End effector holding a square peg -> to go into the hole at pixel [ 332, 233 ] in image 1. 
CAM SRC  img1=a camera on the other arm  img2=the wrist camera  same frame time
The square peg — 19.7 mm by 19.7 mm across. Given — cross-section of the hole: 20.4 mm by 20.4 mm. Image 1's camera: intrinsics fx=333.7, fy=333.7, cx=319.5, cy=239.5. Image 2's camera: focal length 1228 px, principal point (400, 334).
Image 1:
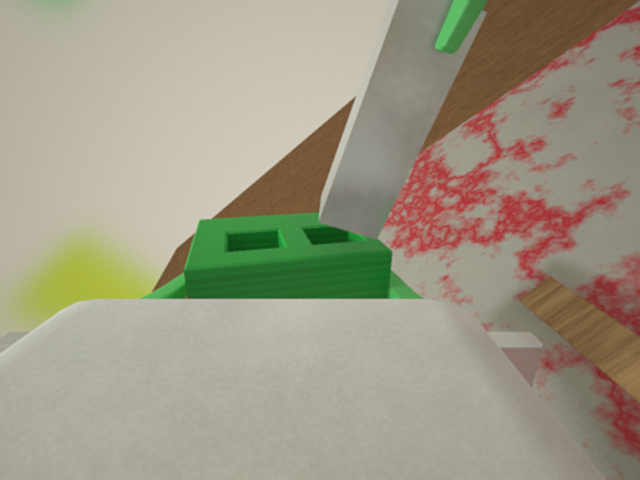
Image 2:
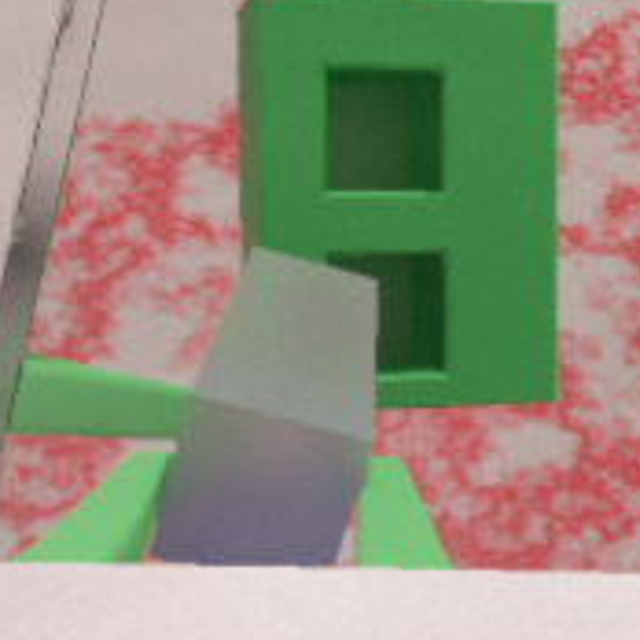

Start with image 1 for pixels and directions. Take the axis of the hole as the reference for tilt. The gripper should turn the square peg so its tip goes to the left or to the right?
So the tip goes to the right.
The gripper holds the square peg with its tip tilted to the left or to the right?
The tip is tilted to the left.
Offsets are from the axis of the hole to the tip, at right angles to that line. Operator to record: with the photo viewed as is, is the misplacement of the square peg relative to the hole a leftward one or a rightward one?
Rightward
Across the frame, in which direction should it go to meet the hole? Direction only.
left
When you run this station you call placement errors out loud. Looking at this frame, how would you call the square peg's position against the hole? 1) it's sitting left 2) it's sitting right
2
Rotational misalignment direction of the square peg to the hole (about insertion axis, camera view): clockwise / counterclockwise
clockwise
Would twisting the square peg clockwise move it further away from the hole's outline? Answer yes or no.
Yes
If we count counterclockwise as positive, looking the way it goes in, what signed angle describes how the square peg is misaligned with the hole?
-15°
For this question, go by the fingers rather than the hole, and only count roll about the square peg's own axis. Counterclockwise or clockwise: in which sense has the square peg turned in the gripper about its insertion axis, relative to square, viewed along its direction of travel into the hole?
Clockwise
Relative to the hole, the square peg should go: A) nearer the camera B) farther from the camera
B
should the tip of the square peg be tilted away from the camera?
no
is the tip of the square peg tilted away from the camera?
yes
